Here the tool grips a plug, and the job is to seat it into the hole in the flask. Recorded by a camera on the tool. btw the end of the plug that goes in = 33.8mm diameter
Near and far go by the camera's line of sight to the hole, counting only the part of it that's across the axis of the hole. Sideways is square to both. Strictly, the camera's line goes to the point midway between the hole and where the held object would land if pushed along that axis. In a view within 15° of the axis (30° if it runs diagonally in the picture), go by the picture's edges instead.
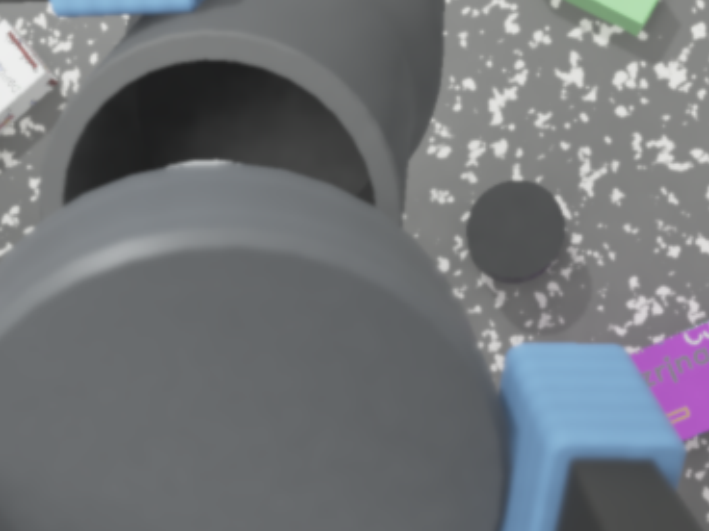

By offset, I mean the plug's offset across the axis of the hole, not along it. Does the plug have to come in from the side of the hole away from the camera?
Yes

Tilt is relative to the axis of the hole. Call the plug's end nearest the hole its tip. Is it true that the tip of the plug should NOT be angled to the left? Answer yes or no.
yes
